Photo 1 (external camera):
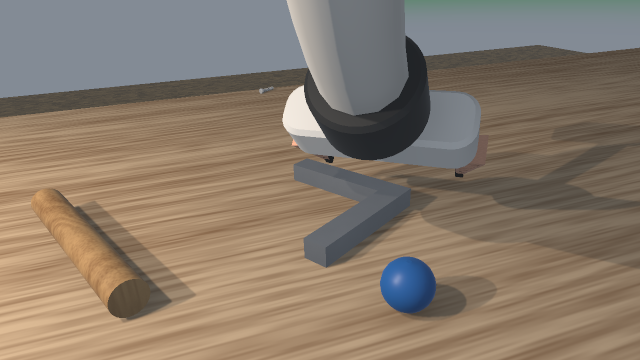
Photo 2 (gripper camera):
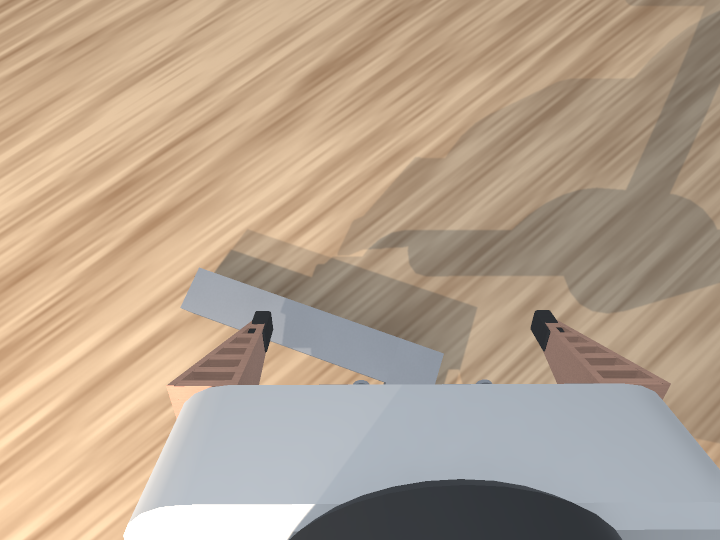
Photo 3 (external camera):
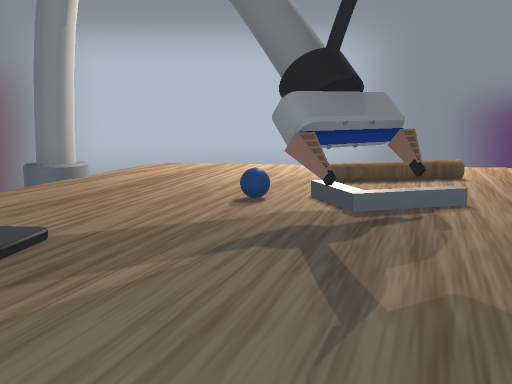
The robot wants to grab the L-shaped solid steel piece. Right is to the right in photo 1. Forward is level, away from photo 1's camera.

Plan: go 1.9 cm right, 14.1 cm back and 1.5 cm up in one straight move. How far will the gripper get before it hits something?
All the way
